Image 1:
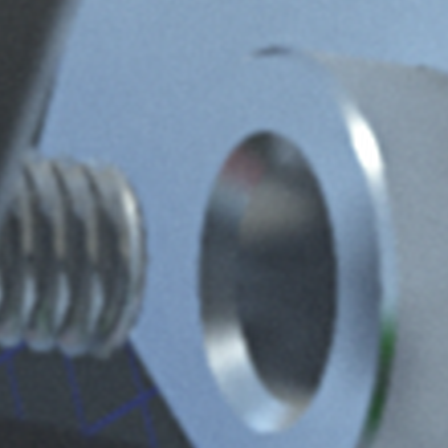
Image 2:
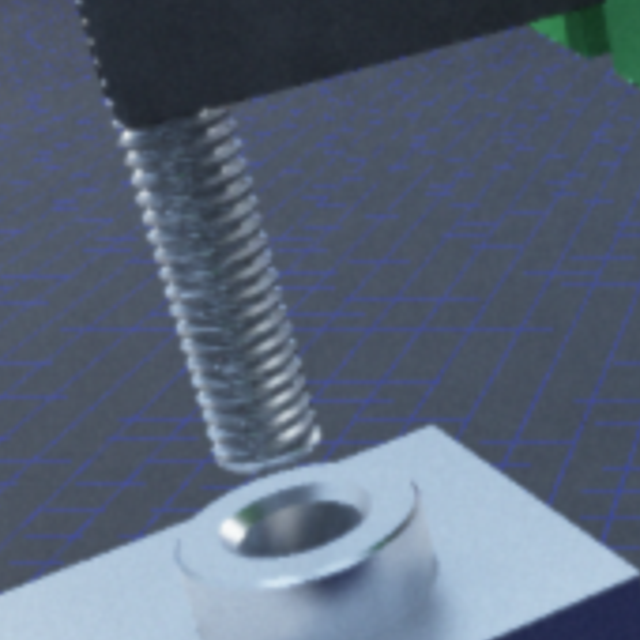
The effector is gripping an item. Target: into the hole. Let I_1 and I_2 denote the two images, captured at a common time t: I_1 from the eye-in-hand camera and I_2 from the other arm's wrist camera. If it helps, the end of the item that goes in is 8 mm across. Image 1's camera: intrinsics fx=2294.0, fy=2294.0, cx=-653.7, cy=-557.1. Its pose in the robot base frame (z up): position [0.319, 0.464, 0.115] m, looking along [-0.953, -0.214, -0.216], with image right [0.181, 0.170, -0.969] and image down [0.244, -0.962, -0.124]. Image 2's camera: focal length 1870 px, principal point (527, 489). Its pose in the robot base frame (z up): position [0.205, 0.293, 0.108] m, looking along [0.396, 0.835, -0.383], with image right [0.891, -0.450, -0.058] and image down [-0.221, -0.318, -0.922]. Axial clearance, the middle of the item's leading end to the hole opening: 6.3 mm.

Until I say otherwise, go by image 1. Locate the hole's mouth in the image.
(264, 278)

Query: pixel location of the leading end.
(109, 258)

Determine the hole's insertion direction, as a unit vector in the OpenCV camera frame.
[0.98, 0.16, 0.07]

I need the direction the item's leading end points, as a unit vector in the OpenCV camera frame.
[0.98, 0.16, 0.07]

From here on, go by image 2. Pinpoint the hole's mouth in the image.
(296, 518)

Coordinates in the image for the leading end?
(269, 449)

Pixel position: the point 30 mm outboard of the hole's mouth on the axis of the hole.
(186, 133)

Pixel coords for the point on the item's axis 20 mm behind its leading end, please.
(194, 189)

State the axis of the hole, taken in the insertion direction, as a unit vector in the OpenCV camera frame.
[0.19, 0.88, 0.44]

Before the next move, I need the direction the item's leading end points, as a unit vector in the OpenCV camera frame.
[0.19, 0.88, 0.44]

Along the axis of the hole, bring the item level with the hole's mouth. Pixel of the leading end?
(290, 524)

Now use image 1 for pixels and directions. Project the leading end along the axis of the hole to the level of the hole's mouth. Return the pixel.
(254, 279)

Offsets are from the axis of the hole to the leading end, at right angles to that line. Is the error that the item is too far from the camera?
Yes
